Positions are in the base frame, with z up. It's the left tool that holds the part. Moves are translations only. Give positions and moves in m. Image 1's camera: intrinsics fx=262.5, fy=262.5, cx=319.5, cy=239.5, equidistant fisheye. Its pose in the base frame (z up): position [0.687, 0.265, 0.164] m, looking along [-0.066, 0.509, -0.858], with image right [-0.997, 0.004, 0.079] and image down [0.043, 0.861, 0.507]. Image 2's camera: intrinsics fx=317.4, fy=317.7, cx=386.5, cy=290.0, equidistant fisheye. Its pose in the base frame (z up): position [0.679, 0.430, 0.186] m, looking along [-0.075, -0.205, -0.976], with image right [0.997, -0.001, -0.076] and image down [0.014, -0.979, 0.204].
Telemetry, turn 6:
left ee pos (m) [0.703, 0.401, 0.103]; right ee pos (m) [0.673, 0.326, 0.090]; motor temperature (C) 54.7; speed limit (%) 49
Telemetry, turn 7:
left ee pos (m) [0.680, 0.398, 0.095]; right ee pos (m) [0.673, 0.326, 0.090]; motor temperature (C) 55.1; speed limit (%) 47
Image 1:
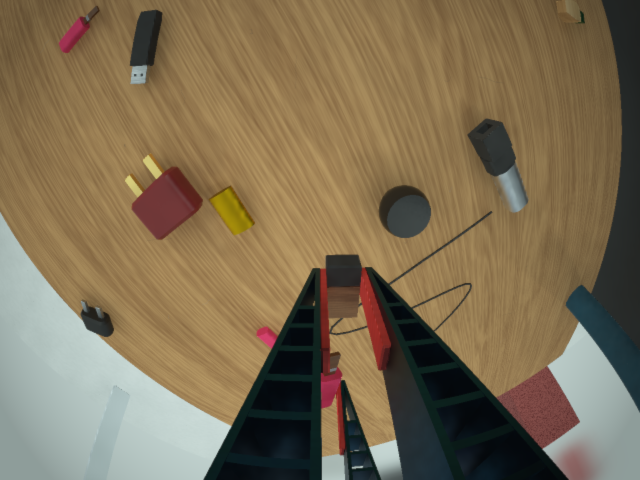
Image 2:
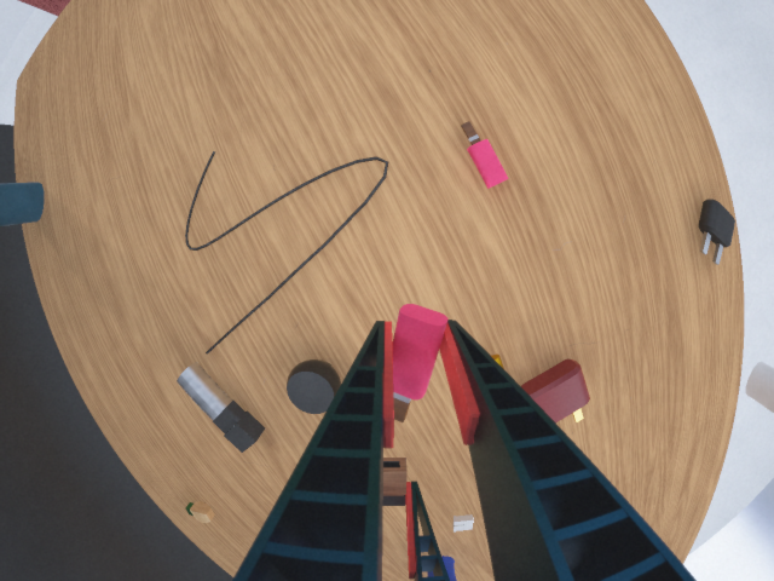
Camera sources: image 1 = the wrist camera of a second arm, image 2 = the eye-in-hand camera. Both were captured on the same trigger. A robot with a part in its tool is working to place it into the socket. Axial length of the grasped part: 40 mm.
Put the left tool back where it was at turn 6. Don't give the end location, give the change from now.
[0.023, 0.003, 0.008]
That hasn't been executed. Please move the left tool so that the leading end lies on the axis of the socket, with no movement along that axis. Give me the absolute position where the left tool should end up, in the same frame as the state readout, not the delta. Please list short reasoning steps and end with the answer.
Now at [0.680, 0.398, 0.095]
Move by [-0.002, 0.000, -0.001]
x: 0.680 - 0.002 = 0.678
y: 0.398 + 0.000 = 0.398
z: 0.095 - 0.001 = 0.094
Answer: [0.678, 0.398, 0.094]
